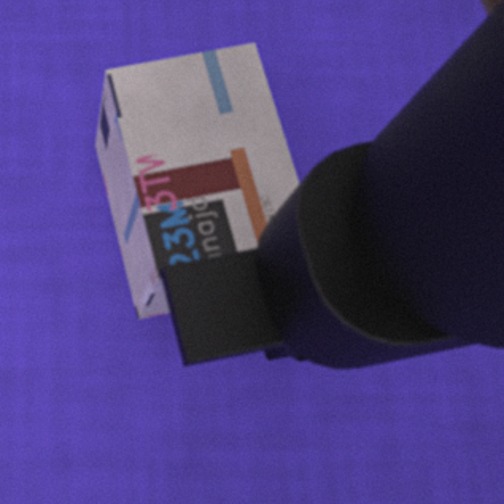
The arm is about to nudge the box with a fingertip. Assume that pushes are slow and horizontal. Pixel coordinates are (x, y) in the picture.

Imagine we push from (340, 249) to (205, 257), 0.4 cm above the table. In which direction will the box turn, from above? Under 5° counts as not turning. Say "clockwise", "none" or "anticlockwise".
clockwise
